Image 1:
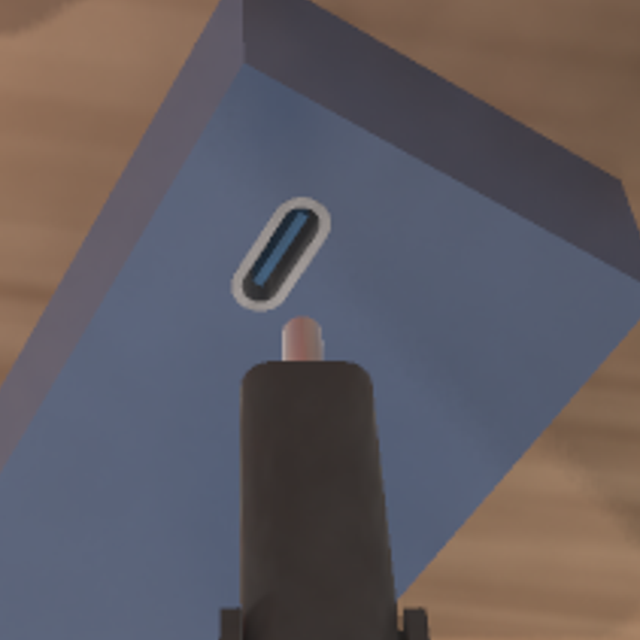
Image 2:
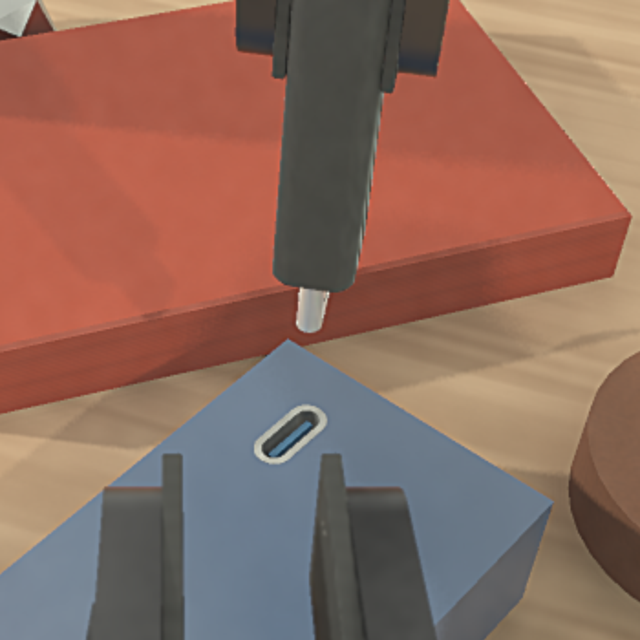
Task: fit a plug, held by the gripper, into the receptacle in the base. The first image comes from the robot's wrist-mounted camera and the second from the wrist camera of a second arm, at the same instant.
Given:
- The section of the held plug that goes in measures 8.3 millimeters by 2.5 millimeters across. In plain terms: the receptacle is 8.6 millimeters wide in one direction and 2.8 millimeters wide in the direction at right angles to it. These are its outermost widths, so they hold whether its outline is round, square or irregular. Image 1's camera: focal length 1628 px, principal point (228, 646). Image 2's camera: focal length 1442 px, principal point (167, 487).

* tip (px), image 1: (300, 369)
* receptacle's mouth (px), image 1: (280, 255)
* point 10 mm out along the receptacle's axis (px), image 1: (283, 330)
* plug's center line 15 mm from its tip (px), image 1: (308, 516)
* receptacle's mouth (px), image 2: (290, 434)
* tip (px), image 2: (313, 305)
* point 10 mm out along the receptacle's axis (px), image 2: (296, 370)
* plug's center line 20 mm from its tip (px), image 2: (330, 142)
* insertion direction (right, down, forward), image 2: [0.00, 0.64, 0.77]
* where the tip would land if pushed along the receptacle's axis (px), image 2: (301, 423)
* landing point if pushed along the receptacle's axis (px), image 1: (292, 232)
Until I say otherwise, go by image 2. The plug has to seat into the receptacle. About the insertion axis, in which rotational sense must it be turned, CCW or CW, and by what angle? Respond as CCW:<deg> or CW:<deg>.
CW:30
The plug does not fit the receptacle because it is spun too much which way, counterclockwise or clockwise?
counterclockwise
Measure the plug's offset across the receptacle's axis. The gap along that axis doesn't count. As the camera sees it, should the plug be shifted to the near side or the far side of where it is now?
the near side
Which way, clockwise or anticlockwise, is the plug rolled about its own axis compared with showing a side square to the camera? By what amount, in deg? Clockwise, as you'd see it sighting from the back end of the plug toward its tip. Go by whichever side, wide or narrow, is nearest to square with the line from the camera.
5 degrees clockwise
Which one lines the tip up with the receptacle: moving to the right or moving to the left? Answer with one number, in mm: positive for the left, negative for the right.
1.0
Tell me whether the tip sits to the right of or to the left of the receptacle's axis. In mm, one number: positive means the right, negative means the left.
1.0
